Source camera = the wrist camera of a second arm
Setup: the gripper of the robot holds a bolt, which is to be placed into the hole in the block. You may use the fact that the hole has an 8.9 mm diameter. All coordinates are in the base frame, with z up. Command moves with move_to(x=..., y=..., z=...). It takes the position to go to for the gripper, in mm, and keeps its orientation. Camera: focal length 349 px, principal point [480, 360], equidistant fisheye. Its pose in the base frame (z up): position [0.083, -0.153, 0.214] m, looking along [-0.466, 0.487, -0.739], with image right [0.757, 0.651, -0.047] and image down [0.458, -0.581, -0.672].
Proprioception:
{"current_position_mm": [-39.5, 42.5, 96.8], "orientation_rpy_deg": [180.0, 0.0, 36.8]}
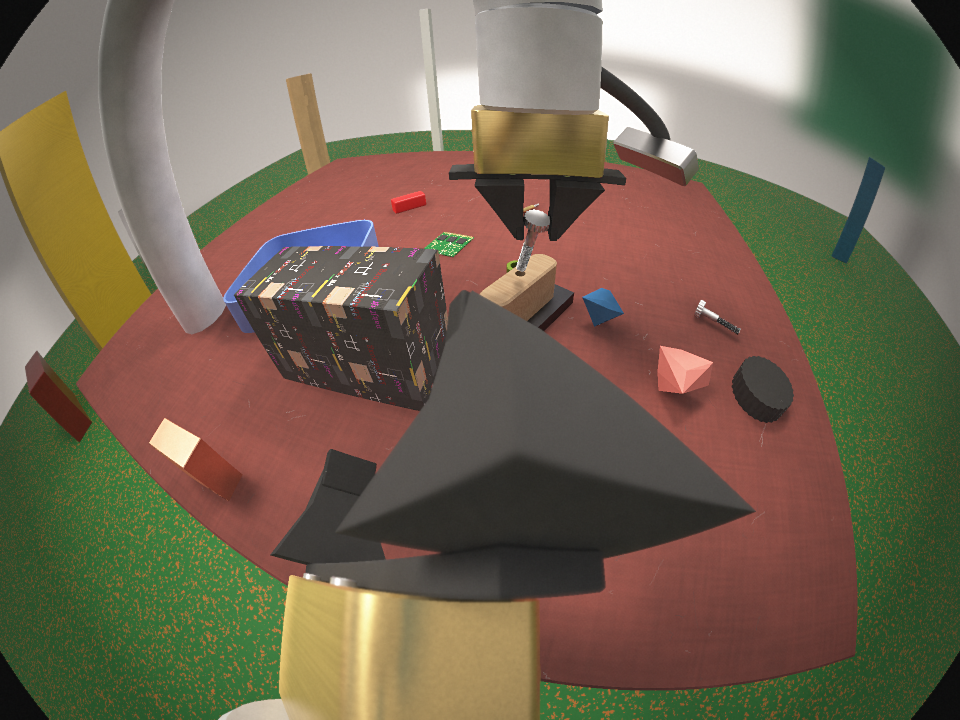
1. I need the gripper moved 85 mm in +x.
move_to(x=45.5, y=42.5, z=96.8)

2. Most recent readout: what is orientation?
[180.0, 0.0, 36.8]
